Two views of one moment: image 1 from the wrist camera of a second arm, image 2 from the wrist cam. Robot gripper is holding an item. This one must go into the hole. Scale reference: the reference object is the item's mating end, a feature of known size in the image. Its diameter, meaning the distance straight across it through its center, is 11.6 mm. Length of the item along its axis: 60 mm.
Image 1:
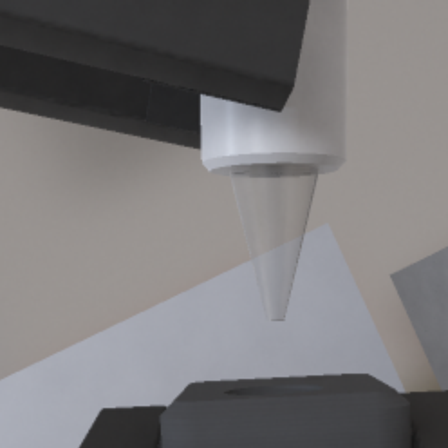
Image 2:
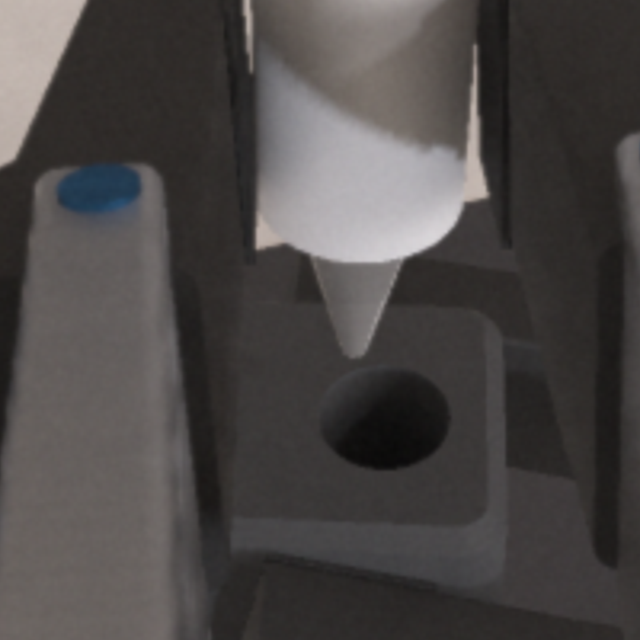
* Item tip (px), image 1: x=275, y=320
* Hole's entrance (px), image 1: x=273, y=389
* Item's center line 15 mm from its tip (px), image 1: x=274, y=202
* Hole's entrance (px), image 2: x=383, y=416
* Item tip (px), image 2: x=353, y=349
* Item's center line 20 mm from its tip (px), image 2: x=358, y=189
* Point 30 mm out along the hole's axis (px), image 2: x=381, y=192
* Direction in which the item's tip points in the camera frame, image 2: [0.00, 0.81, 0.59]
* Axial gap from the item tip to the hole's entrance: 9 mm
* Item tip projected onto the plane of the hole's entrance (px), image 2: x=355, y=409
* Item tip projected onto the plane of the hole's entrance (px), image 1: x=278, y=387
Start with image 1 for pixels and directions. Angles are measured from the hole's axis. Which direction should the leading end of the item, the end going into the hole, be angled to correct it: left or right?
right
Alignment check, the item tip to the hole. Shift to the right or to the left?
Left
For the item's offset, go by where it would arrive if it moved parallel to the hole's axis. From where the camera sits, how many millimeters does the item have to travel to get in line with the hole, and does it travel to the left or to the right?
1 mm, to the left
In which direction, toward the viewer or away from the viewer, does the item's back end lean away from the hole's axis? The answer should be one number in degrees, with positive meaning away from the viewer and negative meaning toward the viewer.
-2
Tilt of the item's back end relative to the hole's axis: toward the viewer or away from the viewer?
Toward
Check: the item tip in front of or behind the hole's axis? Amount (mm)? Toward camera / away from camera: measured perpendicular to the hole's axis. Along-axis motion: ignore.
3 mm behind
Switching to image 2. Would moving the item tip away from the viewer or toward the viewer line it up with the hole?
Toward
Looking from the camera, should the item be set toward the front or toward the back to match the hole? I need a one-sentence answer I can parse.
It should be set toward the front.
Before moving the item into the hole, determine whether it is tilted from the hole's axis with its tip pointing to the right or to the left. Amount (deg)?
2 deg left
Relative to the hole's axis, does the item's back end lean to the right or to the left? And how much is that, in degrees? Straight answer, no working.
2 deg right
